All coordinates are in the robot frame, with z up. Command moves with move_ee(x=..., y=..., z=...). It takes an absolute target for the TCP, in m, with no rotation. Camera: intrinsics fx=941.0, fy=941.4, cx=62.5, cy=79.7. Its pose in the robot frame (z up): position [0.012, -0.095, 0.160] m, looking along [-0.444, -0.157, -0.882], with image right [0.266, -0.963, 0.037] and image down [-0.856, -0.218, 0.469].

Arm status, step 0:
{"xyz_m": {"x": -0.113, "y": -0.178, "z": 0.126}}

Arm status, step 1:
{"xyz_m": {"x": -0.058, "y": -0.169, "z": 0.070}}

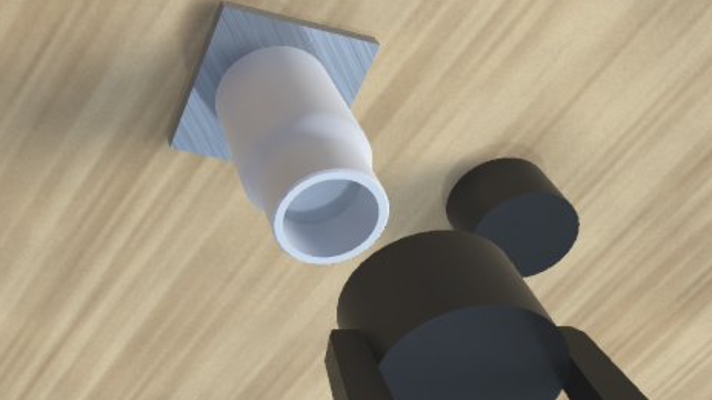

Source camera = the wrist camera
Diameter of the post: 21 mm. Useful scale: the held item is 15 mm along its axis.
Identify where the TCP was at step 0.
{"x": -0.113, "y": -0.178, "z": 0.126}
